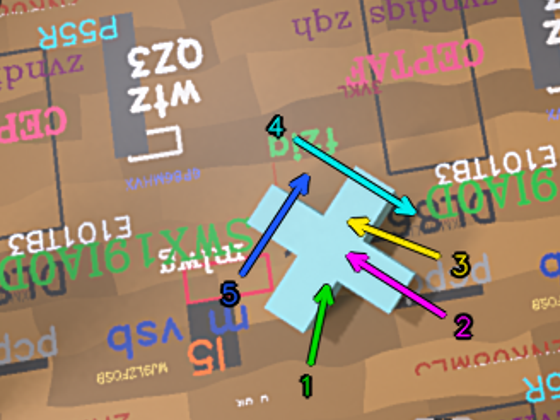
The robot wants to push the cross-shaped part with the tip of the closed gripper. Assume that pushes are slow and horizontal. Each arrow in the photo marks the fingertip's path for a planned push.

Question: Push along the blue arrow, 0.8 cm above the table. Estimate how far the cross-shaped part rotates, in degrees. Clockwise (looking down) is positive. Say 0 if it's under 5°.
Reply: 44
